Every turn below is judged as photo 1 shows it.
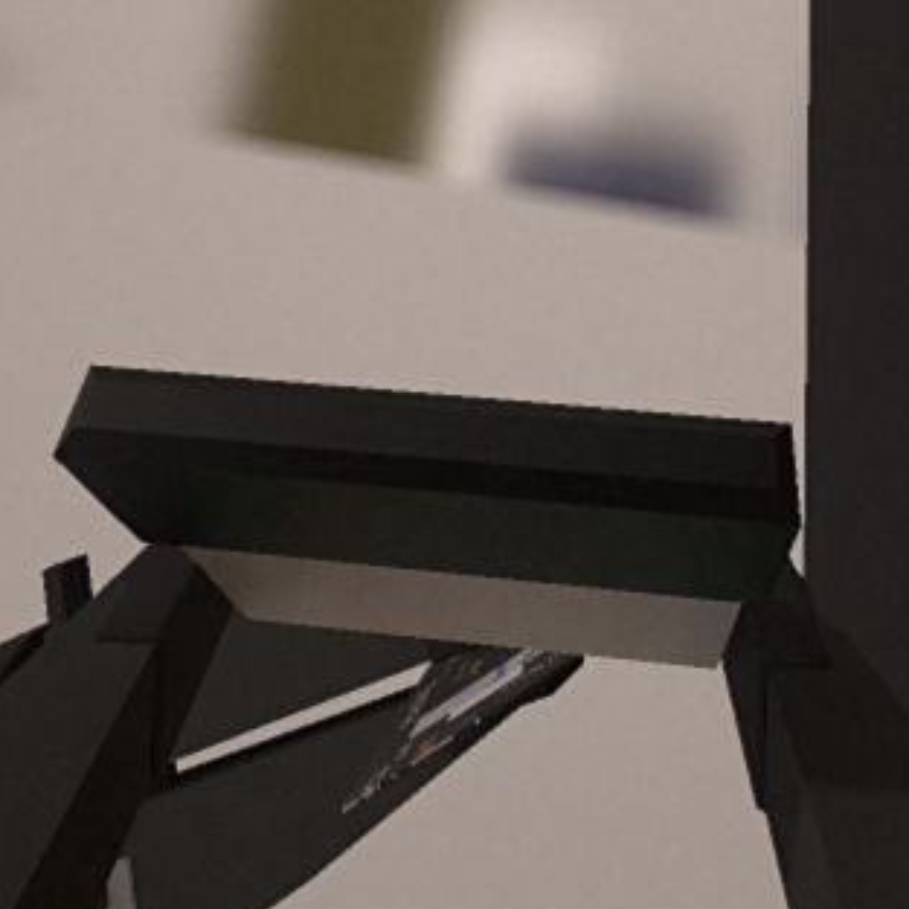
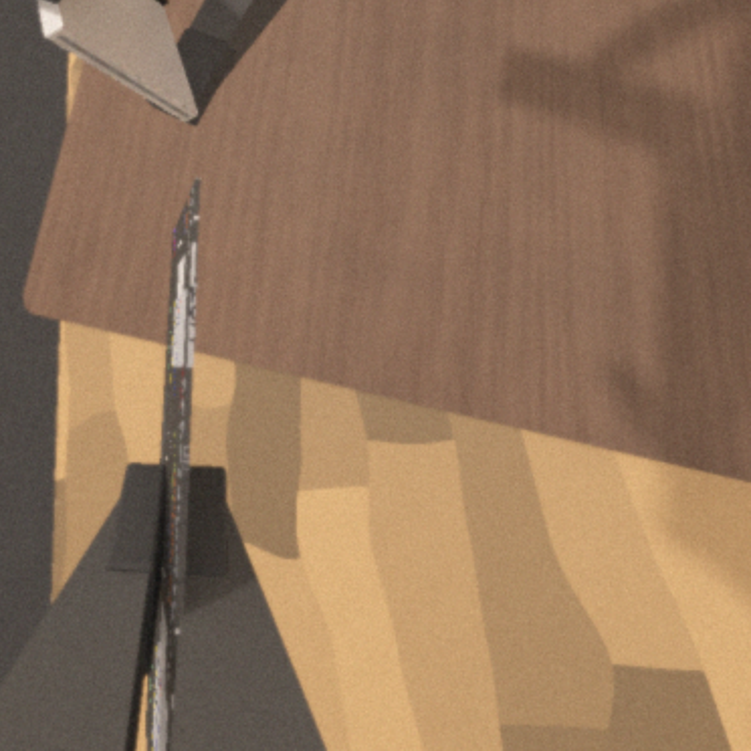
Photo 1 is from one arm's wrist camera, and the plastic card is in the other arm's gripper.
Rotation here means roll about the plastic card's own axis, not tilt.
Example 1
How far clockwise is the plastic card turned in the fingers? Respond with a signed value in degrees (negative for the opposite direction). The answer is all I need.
-7
